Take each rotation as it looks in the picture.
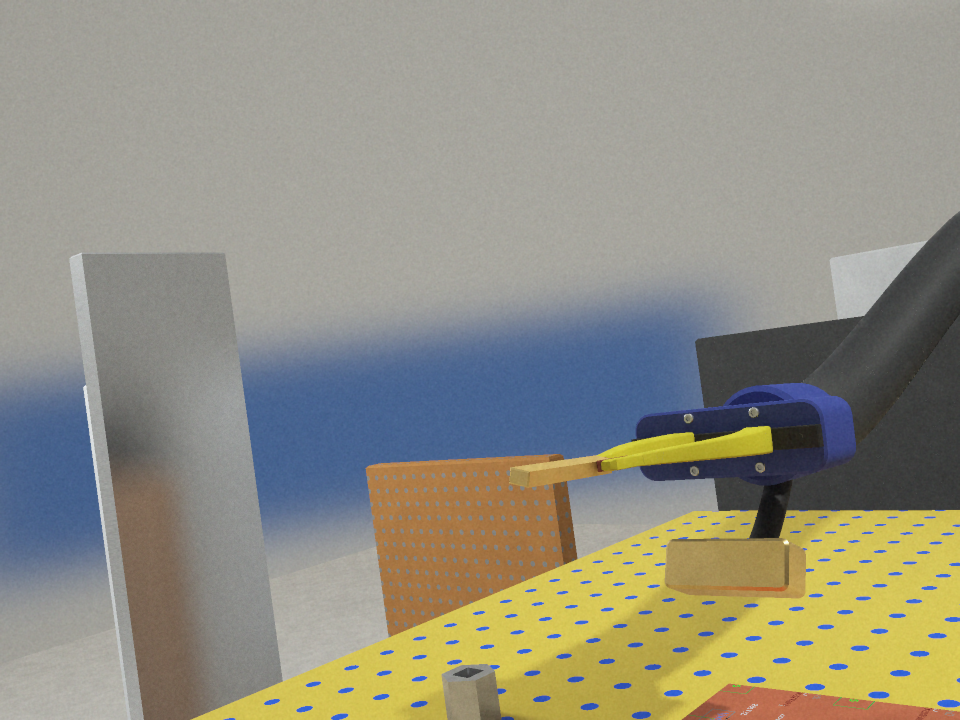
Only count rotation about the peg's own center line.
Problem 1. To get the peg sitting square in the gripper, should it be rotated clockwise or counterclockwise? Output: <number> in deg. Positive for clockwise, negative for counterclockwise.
-14

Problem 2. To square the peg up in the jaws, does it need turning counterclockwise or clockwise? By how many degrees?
counterclockwise, 14°
